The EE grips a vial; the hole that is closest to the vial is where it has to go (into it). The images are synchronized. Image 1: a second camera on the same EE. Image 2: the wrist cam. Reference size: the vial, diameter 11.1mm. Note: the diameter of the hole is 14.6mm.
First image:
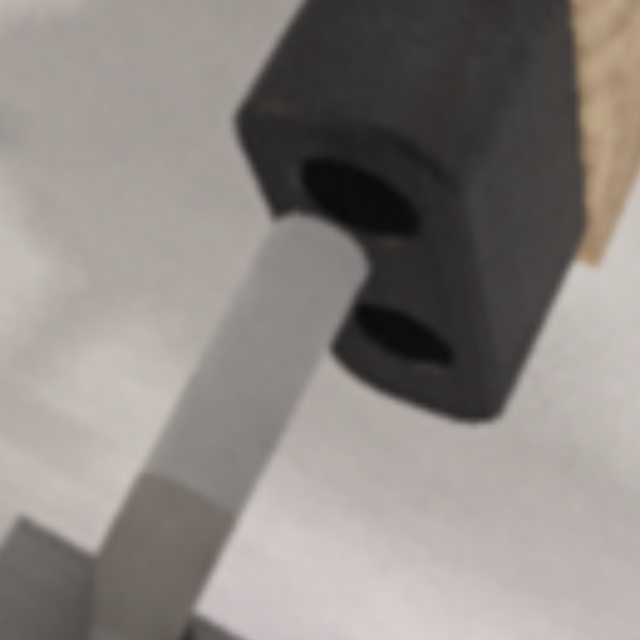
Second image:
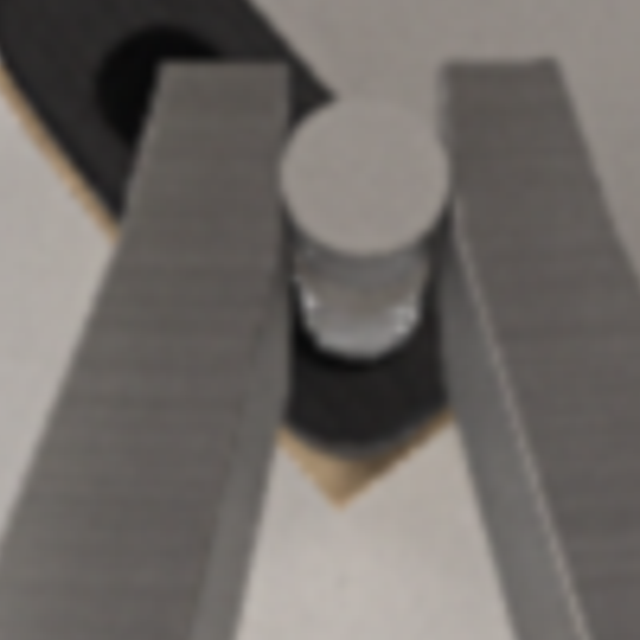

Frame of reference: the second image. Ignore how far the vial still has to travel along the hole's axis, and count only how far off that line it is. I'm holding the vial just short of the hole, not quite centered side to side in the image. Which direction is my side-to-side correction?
Leftward.

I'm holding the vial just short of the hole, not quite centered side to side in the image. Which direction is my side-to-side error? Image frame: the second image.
Rightward.

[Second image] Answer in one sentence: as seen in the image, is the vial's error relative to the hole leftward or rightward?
Its error is rightward.
